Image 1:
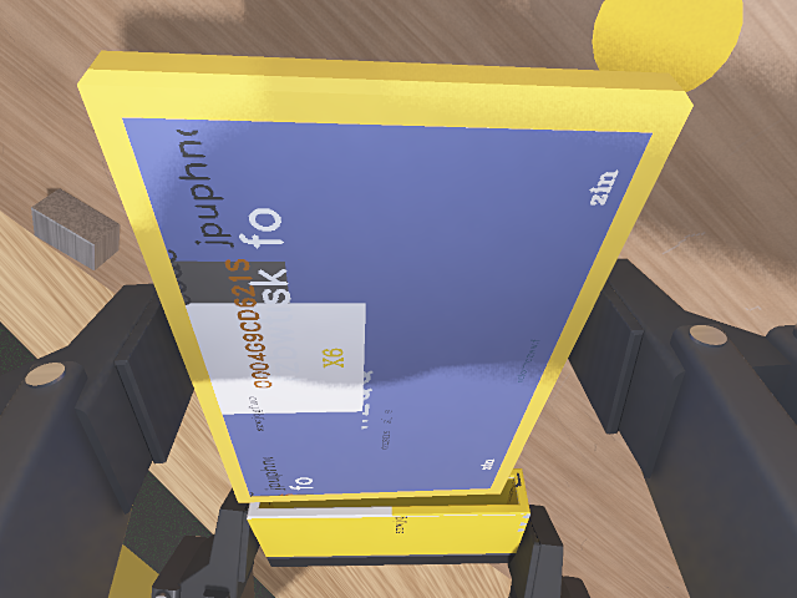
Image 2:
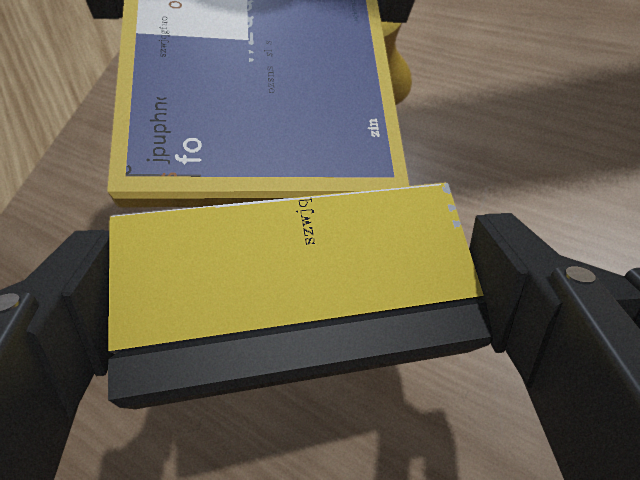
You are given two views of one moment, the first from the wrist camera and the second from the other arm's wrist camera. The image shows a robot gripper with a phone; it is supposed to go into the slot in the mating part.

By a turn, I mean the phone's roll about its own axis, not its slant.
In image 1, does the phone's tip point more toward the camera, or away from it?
away
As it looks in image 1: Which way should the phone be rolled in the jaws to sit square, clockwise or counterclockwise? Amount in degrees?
0°
